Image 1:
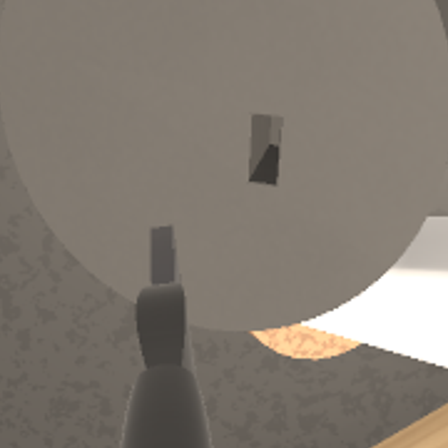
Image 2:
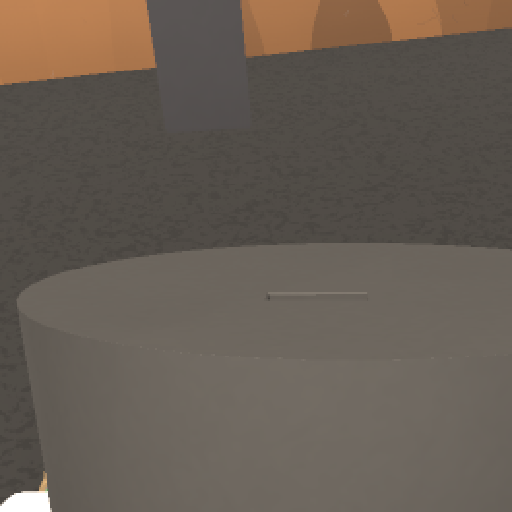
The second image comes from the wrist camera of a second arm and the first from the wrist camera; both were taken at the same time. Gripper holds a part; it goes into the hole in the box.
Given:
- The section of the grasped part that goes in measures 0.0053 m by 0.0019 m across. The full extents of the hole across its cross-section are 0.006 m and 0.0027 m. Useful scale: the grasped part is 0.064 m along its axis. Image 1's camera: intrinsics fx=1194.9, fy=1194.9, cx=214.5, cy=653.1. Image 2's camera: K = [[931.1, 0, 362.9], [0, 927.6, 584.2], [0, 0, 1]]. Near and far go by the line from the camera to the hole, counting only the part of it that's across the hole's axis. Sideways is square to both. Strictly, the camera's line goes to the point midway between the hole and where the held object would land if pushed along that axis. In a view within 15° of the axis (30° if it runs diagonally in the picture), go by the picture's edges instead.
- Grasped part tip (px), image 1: [166, 253]
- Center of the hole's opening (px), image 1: [264, 150]
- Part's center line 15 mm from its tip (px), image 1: [168, 339]
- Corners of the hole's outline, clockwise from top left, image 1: [251, 114], [281, 117], [276, 185], [247, 181]
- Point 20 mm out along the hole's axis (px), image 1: [210, 242]
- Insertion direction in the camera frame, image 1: [0.24, -0.66, 0.71]
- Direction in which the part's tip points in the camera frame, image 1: [-0.04, -0.70, 0.71]
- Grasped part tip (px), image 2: [208, 125]
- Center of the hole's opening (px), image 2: [317, 296]
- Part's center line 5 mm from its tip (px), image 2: [197, 35]
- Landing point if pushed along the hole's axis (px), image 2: [218, 279]
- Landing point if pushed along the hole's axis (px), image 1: [192, 212]
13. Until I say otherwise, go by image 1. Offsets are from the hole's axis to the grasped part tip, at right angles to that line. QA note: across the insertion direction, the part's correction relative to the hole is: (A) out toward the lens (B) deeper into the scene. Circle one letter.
A
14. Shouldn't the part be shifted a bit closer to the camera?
Yes
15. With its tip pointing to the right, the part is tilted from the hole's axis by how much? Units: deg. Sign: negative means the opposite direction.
-15
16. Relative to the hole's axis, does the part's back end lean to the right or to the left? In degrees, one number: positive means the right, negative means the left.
15
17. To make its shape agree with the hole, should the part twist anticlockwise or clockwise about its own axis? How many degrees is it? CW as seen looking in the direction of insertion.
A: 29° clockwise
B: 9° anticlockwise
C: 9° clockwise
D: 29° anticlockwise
C
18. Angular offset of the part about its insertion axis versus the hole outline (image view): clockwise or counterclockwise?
counterclockwise
